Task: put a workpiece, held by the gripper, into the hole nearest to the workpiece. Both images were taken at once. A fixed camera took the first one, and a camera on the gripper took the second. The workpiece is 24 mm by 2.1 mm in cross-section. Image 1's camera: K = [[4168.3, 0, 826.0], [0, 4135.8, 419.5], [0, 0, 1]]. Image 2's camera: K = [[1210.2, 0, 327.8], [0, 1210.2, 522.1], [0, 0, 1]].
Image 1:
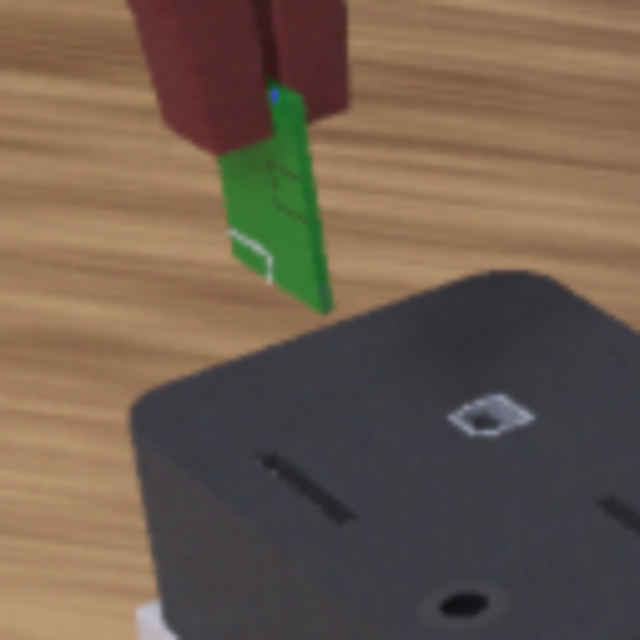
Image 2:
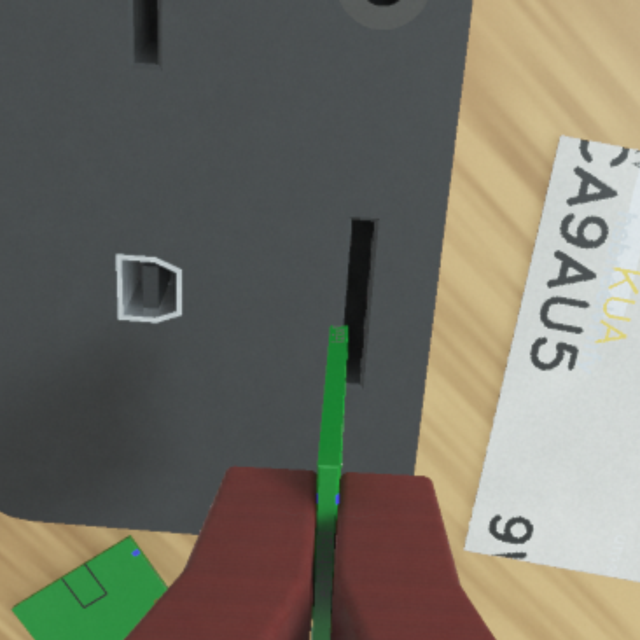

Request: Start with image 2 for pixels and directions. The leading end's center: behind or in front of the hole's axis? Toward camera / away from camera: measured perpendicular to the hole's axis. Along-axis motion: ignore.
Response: behind
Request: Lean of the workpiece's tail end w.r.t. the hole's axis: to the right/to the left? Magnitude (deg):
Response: right, 1 deg
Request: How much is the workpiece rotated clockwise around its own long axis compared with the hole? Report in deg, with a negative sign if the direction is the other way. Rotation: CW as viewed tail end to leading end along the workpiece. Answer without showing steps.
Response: -2
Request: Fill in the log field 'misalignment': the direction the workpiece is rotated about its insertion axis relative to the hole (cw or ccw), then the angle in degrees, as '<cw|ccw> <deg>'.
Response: ccw 2
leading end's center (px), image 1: [283, 284]
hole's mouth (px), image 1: [307, 484]
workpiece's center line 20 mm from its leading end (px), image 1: [262, 152]
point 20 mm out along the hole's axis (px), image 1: [287, 358]
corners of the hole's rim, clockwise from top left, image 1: [255, 455], [274, 448], [360, 514], [340, 522]
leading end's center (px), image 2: [335, 416]
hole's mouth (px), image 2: [355, 306]
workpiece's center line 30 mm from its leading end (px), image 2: [325, 558]
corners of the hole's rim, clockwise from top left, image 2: [351, 220], [374, 222], [359, 386], [338, 384]
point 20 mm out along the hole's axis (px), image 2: [351, 370]
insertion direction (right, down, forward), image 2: [0.05, -0.56, 0.83]
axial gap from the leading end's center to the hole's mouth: 30.5 mm
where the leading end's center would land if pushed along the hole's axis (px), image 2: [344, 313]
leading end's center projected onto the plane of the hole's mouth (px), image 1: [313, 478]
